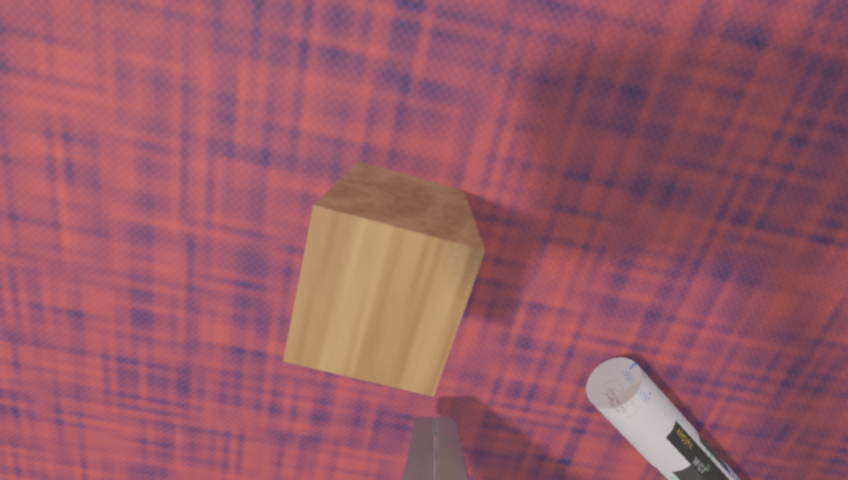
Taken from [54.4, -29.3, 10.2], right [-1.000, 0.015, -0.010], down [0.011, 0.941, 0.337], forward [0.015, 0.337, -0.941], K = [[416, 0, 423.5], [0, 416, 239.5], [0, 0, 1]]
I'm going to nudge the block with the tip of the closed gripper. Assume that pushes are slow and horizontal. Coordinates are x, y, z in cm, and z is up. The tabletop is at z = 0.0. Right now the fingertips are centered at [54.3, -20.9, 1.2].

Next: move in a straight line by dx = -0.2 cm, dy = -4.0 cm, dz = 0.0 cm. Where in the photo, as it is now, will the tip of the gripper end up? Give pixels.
[443, 288]

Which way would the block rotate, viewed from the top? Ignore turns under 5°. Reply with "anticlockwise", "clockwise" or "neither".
anticlockwise
